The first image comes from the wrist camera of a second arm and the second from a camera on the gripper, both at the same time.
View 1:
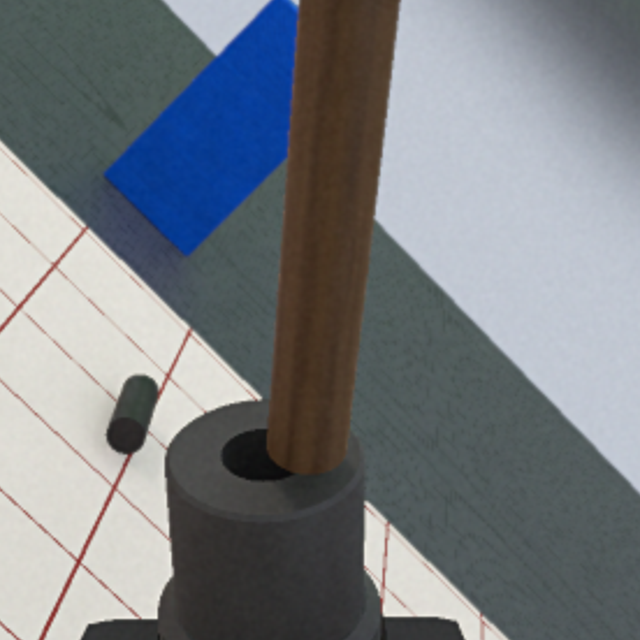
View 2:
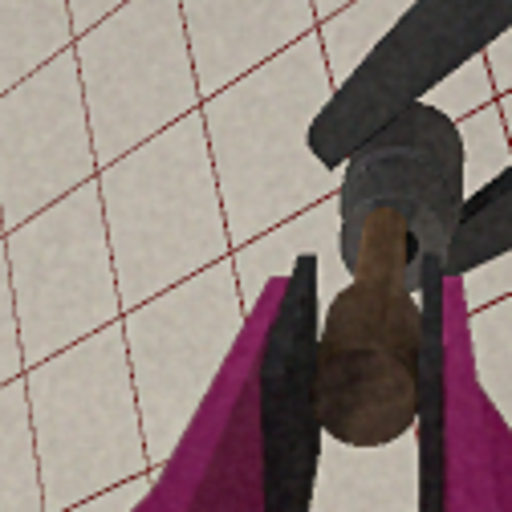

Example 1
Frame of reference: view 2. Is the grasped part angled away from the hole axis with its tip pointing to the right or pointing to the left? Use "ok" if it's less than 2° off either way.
ok
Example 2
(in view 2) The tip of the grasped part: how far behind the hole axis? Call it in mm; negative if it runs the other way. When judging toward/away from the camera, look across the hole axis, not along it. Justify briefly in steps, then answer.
View 2: tip at (385, 228), hole at (394, 246)
View 1: tip at (306, 446), hole at (264, 454)
Let g be the gap along the axis, d the offset away from view 2's camera, and s the offset to the right in view 2
s ≈ -1.6 mm
In view 2 it looks -2.2 mm out along the axis: 0.4 g + 0.92 d + 0.01 s = -2.2
In view 1 it looks 0.5 mm out along the axis: 0.8 g + 0.47 d - 0.37 s = 0.5
Solving: g = 1.7 mm, d = -3.1 mm
=> -3.1
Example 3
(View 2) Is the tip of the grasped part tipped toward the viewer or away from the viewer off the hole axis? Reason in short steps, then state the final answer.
If it were straight, the grasped part would be seen about 23° from end-on
It's seen about 15° from end-on
Its tail end leans 23 - 15 = 8° toward the viewer, so its tip points away from the viewer
=> Away
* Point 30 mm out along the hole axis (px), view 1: (253, 99)
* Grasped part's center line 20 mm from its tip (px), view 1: (326, 235)
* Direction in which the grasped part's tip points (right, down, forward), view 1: [-0.06, 0.69, 0.72]
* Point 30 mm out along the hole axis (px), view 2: (379, 342)
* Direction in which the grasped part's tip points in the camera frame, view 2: [0.00, -0.27, 0.96]
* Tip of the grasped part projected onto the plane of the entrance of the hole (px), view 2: (386, 224)
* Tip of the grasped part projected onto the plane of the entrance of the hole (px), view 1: (306, 464)
